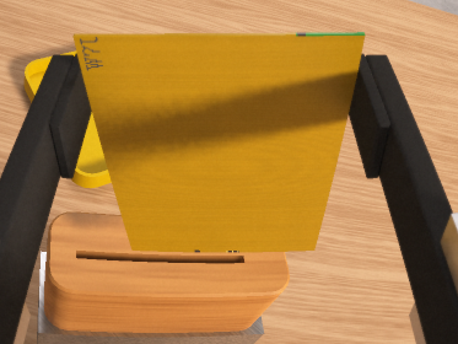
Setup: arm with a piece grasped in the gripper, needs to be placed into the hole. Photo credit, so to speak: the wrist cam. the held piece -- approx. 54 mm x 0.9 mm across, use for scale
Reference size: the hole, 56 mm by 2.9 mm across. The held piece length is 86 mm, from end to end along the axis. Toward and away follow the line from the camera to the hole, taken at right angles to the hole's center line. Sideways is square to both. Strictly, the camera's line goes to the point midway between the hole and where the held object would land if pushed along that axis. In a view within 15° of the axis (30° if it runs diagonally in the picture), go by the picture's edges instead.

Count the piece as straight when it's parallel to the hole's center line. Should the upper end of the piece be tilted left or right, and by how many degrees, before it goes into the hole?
Right, 15 degrees

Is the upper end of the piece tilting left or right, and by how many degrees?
Left, 15 degrees

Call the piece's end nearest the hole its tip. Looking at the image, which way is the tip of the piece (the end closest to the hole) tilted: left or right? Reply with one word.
right

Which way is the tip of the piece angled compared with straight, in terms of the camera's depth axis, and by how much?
Away from the camera, 8°

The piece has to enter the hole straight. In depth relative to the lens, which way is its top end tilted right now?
Toward the lens

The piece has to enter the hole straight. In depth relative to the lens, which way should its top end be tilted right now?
Away from the lens

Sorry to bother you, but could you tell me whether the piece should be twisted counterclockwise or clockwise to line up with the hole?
Counterclockwise

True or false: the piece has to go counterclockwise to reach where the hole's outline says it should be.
True.

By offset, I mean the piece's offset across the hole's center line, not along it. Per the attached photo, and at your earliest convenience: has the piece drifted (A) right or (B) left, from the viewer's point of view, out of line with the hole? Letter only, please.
A

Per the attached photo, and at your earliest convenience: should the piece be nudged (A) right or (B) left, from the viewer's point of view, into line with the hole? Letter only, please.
B
